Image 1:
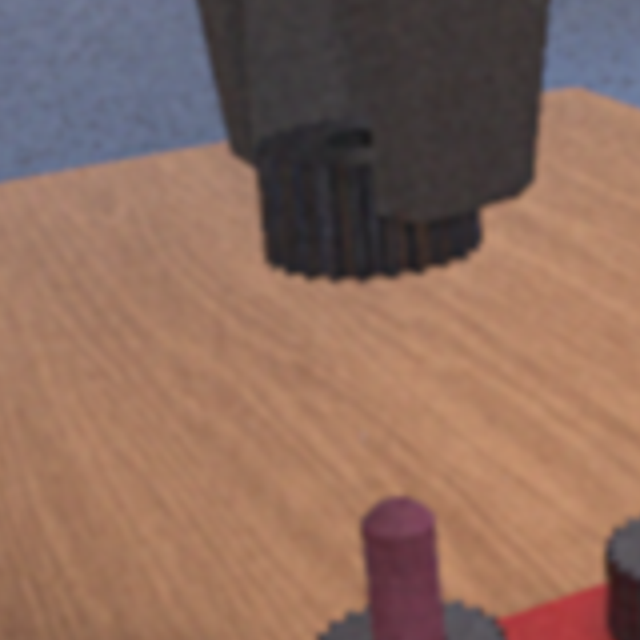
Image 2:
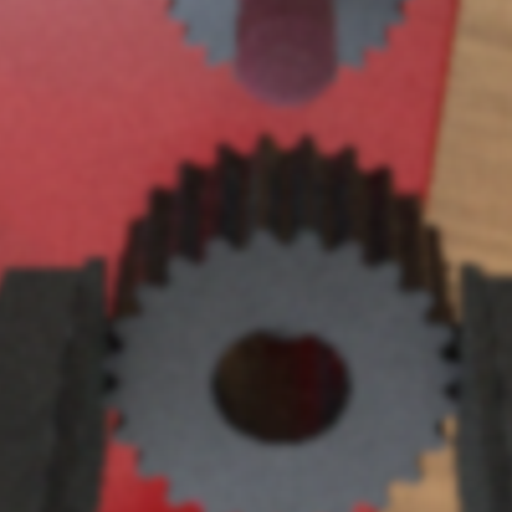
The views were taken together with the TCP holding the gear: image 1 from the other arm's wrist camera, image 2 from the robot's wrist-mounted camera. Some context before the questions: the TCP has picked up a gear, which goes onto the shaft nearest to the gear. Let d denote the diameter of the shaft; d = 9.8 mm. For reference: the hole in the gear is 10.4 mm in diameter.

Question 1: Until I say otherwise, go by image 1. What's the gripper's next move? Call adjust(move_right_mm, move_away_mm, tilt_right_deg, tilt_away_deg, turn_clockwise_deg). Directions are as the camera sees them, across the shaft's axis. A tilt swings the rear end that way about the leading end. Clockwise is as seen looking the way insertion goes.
adjust(0.0, 0.0, 0, 0, 0)
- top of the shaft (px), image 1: x=396, y=506
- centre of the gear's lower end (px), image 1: x=373, y=247
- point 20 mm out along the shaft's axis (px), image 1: x=383, y=359
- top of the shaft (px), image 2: x=285, y=71
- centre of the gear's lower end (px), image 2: x=283, y=280
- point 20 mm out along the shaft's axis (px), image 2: x=284, y=185
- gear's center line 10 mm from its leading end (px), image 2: x=281, y=357
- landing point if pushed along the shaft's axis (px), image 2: x=286, y=71
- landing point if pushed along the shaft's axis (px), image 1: x=396, y=506
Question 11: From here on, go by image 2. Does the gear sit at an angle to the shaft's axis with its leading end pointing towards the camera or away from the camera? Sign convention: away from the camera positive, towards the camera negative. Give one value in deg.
0
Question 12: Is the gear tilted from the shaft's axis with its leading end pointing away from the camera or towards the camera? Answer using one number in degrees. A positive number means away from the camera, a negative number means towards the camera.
0
